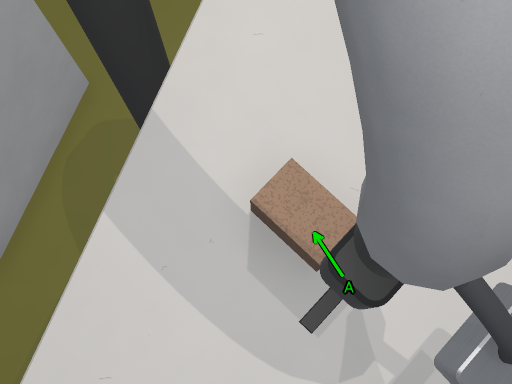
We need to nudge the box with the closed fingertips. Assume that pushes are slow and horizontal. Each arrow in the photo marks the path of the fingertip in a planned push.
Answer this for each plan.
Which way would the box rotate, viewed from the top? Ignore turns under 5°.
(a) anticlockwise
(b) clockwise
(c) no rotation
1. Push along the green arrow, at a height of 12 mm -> c
